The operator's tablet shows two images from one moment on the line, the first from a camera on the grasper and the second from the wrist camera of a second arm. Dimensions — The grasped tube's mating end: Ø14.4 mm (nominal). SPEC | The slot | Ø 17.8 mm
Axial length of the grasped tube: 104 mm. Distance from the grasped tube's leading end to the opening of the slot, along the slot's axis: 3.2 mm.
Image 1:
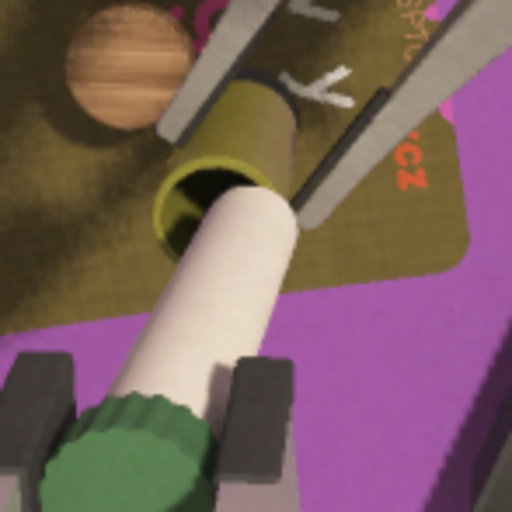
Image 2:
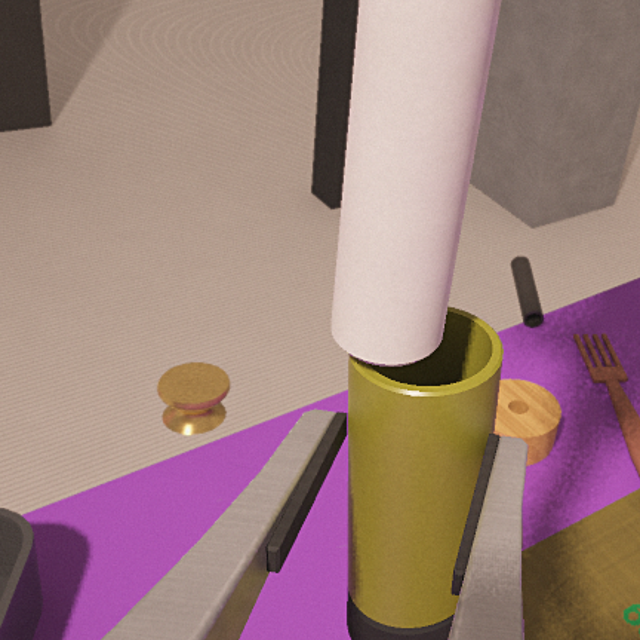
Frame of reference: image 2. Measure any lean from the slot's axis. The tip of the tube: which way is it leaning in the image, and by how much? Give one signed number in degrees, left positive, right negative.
4°
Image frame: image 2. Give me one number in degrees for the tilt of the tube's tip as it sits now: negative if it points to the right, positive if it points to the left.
+4°
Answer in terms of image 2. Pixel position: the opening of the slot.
(427, 345)
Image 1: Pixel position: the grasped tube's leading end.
(251, 228)
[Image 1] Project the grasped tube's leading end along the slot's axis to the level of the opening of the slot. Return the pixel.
(253, 221)
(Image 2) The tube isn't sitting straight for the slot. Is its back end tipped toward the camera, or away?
Toward
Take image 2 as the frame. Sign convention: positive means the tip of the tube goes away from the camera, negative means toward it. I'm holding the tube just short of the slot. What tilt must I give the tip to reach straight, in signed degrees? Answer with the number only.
-3
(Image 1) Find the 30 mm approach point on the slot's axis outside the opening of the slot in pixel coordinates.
(197, 290)
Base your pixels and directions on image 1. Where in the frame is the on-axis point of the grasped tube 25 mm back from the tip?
(230, 274)
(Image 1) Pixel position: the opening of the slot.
(216, 219)
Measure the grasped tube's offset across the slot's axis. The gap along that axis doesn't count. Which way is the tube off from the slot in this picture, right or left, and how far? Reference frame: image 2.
Left, 5.4 mm
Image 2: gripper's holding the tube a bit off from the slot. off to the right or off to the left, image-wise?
to the left
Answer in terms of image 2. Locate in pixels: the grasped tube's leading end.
(387, 333)
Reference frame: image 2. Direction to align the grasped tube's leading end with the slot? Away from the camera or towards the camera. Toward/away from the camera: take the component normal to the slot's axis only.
Away
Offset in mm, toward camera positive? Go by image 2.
1.9 mm
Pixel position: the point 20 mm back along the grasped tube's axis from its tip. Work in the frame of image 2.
(403, 208)
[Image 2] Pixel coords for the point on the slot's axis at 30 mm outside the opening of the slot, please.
(440, 148)
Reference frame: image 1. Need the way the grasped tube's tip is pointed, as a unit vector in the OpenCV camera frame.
[0.03, -0.49, 0.87]
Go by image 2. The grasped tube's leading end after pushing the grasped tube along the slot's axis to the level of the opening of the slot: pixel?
(386, 352)
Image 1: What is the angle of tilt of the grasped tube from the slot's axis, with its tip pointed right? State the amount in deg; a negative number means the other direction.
+4
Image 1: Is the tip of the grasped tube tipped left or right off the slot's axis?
Right
